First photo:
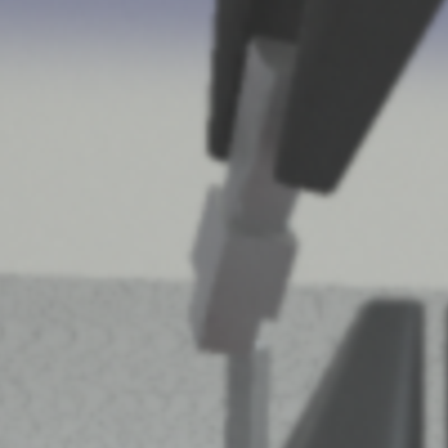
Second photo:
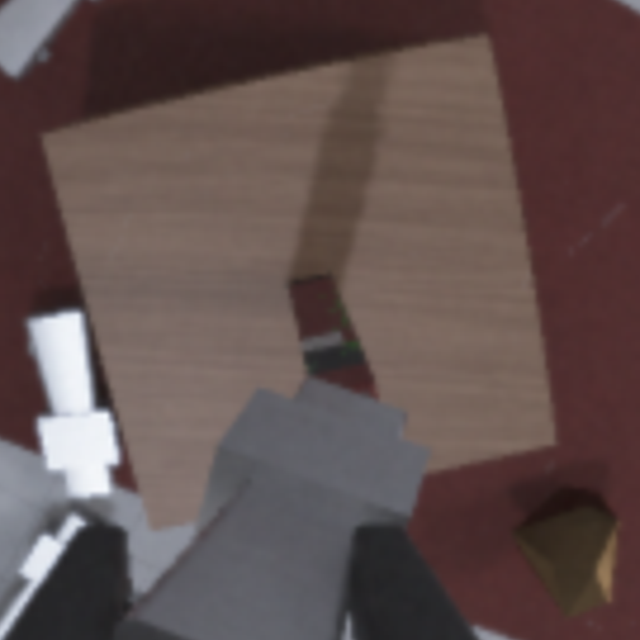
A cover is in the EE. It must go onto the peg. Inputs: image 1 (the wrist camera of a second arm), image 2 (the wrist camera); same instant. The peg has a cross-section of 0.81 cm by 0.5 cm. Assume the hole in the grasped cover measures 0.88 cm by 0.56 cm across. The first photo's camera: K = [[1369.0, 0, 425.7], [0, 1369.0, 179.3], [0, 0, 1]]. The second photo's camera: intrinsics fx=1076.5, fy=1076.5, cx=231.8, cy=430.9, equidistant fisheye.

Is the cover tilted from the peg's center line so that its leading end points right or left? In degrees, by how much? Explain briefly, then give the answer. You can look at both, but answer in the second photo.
Leading end at (345, 429)
30 mm back along its center line: (290, 545)
If it were straight, that would be at (371, 525)
The difference has a component of 84.9 px left
At about 9.37 px/mm, that's 84.9 / 9.37 = 9.1 mm
Its tail end leans asin(9.1 / 30) = 18° that way, so its leading end points right
So: Right, 18 degrees
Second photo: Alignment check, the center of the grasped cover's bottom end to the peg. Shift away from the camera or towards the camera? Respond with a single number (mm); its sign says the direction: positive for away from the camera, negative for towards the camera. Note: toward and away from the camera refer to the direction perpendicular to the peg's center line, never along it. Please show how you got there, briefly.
The second photo: leading end at (345, 429), peg at (369, 481)
The first photo: leading end at (219, 336), peg at (249, 342)
Let g be the gap along the axis, d the offset away from the second photo's camera, and s the offset to the right in the second photo
s ≈ -1.1 mm
In the second photo it looks -7.4 mm out along the axis: 0.4 g + 0.92 d + 0.01 s = -7.4
In the first photo it looks 1.1 mm out along the axis: 0.96 g + 0.2 d + 0.2 s = 1.1
Solving: g = 3.4 mm, d = -9.5 mm
So: 9.5
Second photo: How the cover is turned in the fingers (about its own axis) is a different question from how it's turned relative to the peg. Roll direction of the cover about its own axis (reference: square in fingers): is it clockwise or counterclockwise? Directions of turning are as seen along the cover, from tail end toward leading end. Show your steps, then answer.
Across its leading end, its midline runs from (294, 411) to (397, 448)
Square in the fingers, that would run from (292, 423) to (400, 436)
So it's rolled about 14° clockwise
So: Clockwise
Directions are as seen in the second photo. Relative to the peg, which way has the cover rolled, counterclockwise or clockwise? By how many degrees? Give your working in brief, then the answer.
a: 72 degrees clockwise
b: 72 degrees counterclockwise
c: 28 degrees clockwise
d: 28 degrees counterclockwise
Across its leading end, its midline runs from (294, 411) to (397, 448)
Matched to the peg, that would run from (293, 434) to (399, 424)
So it's rolled about 28° clockwise
So: c
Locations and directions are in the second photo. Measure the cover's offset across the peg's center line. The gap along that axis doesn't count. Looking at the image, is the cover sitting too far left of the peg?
Yes
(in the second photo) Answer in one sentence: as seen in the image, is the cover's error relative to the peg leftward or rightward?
Its error is leftward.
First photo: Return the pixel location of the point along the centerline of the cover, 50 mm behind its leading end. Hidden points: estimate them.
(284, 105)
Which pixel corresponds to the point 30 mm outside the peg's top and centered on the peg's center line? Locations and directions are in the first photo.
(254, 198)
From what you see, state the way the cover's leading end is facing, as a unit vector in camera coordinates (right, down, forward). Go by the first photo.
[-0.29, 0.90, 0.33]
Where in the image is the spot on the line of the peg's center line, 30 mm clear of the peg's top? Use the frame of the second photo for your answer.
(398, 583)
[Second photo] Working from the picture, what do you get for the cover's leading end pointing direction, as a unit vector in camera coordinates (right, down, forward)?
[0.29, -0.42, 0.86]
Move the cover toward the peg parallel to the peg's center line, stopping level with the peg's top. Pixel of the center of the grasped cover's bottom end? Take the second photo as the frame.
(343, 421)
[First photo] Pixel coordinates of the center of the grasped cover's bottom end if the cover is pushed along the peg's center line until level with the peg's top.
(218, 352)
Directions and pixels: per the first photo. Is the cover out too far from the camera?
No
